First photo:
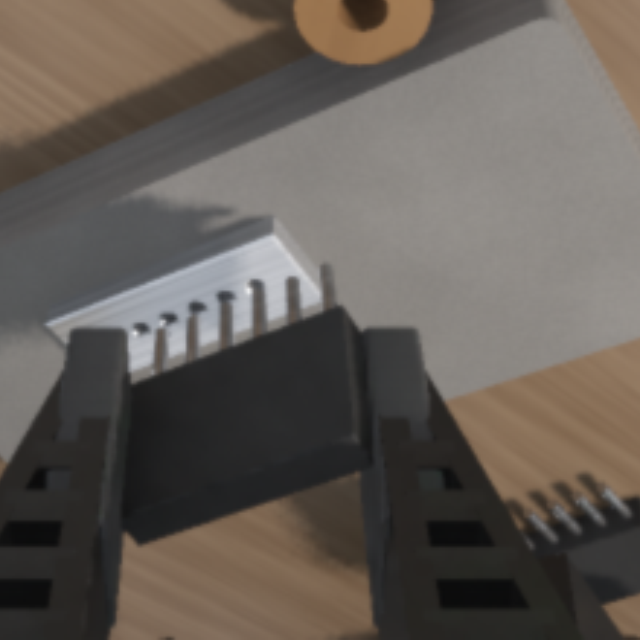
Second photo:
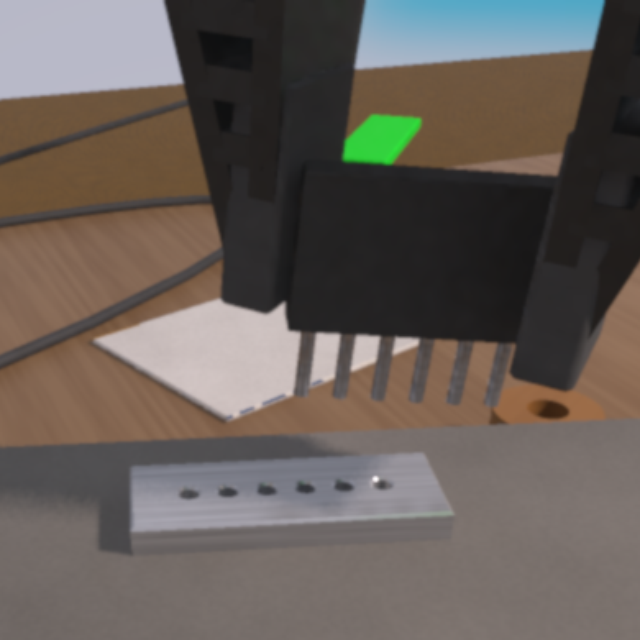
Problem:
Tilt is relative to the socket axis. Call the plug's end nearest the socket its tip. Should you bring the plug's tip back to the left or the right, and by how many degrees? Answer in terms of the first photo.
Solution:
The right, 3.5°
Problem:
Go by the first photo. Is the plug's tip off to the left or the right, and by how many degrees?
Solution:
The left, 3.5°
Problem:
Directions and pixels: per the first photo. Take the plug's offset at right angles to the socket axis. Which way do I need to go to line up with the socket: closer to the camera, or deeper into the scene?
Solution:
Deeper into the scene.
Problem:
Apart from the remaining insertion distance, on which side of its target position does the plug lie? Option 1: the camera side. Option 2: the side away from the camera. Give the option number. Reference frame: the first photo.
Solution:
1
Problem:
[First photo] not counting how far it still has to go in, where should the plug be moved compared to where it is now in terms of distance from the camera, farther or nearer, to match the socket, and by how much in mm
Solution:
farther, 14.5 mm
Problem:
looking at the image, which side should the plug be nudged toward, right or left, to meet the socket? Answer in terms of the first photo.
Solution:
left
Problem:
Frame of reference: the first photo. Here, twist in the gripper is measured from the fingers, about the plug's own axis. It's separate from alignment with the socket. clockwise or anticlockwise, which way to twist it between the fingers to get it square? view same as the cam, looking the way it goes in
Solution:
clockwise
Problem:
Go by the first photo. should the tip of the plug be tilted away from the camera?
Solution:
no
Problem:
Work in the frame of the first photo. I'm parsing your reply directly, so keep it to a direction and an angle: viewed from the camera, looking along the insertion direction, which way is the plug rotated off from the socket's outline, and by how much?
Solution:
clockwise 3.4°
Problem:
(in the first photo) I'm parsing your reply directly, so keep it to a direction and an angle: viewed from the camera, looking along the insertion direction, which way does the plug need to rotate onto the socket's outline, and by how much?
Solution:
counterclockwise 3.4°
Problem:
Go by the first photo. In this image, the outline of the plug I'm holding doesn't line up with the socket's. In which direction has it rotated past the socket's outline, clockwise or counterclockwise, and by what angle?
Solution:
Clockwise, 3.4°.
